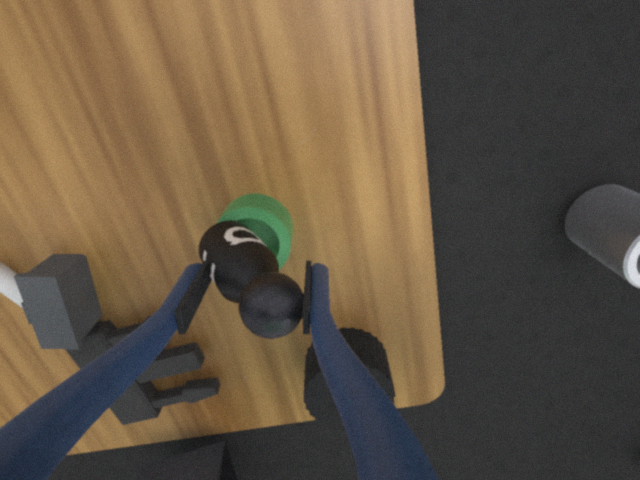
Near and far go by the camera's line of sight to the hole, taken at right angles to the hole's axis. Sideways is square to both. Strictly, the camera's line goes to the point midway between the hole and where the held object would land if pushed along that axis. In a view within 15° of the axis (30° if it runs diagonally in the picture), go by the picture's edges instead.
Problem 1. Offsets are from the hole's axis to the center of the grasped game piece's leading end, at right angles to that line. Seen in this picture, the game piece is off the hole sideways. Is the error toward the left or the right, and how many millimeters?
Toward the left, 6 mm
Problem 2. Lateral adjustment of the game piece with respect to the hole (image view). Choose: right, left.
Right
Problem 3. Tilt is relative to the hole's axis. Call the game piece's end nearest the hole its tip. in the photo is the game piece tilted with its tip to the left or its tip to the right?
left
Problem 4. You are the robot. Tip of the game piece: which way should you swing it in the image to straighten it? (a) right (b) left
a
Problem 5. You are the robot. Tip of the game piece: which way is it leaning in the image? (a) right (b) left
b
